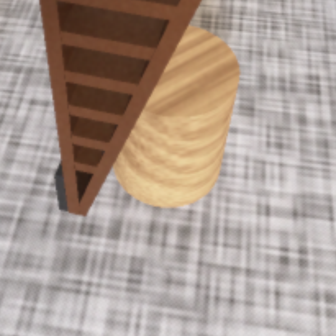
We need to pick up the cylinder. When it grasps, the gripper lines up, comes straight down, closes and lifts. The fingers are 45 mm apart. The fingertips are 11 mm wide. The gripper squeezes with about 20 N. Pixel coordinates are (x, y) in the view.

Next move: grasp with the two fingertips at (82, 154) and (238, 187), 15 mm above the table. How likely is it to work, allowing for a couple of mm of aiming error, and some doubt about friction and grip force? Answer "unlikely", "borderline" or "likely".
borderline
